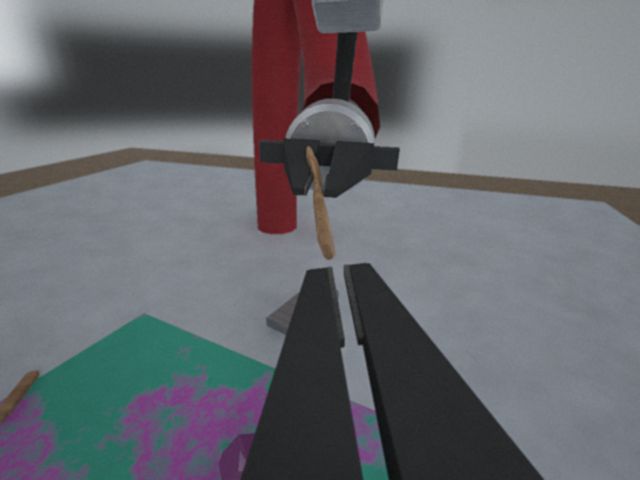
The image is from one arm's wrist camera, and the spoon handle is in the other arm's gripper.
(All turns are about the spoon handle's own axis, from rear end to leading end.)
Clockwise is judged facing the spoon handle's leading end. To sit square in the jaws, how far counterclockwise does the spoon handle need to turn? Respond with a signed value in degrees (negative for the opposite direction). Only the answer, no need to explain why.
-20

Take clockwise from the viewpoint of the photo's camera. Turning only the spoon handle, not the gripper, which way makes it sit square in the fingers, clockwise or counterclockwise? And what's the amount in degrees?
20° clockwise

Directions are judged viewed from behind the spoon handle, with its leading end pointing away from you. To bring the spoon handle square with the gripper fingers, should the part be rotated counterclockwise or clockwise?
Counterclockwise

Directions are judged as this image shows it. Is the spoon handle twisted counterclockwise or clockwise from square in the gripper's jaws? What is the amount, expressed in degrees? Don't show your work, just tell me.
20° counterclockwise
